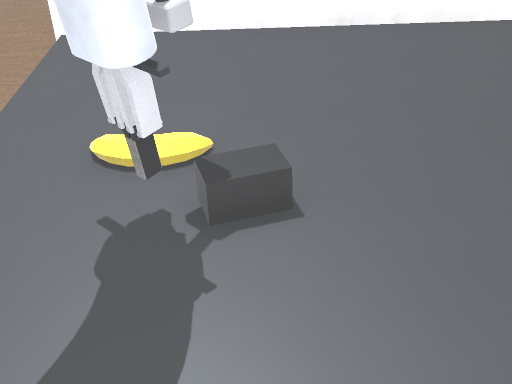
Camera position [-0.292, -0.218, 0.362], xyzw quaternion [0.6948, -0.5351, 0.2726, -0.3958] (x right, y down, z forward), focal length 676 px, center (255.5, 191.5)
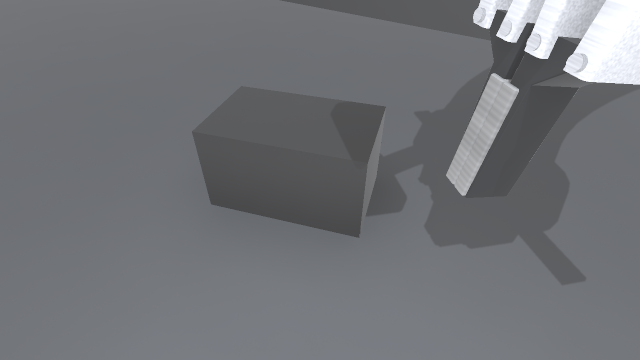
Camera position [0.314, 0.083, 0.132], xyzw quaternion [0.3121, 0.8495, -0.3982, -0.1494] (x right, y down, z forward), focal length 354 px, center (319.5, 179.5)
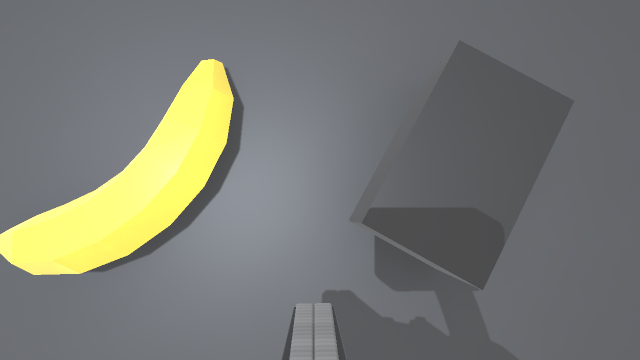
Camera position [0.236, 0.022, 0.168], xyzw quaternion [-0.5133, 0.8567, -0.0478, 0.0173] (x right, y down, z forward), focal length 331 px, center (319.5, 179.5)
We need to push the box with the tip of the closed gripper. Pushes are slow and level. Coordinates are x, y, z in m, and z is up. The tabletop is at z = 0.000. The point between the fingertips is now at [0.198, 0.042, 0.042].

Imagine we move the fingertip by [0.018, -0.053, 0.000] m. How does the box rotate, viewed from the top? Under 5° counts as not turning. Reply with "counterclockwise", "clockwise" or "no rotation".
no rotation

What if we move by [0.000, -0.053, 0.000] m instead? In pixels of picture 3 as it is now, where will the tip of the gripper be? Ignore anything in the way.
[437, 262]

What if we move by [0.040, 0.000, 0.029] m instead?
[249, 241]

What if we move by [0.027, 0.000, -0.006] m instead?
[282, 264]

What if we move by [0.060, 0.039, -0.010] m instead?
[157, 234]

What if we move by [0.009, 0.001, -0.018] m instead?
[300, 298]
